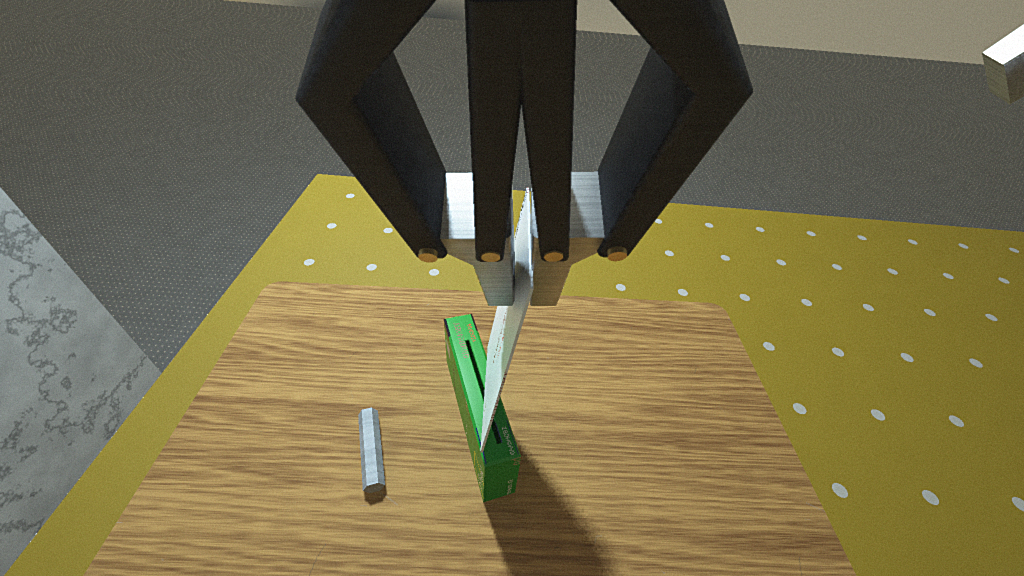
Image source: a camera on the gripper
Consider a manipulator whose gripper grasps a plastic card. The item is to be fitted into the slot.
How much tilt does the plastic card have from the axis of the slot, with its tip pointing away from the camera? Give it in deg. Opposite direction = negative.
-2.3
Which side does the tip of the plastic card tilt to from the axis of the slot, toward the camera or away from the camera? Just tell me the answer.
Toward
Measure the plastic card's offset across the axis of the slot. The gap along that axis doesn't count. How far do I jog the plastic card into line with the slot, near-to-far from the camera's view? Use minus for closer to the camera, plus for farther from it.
+5.4 mm
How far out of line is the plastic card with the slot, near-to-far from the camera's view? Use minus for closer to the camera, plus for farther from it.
-5.4 mm
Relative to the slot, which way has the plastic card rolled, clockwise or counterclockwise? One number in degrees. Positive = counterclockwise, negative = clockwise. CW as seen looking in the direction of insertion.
-18.8
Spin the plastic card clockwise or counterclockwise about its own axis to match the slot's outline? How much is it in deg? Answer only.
Counterclockwise, 18.8°
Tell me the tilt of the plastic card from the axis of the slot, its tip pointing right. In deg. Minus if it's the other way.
-7.8
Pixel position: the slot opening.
(481, 386)
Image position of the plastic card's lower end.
(485, 393)
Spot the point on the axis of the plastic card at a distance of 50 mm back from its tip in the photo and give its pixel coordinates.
(507, 312)
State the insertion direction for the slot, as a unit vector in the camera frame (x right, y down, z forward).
[-0.06, 0.72, 0.69]
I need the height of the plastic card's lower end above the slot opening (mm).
2.8 mm
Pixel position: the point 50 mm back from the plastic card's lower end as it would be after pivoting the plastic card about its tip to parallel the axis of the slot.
(488, 315)
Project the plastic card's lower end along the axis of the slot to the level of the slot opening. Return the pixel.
(485, 397)
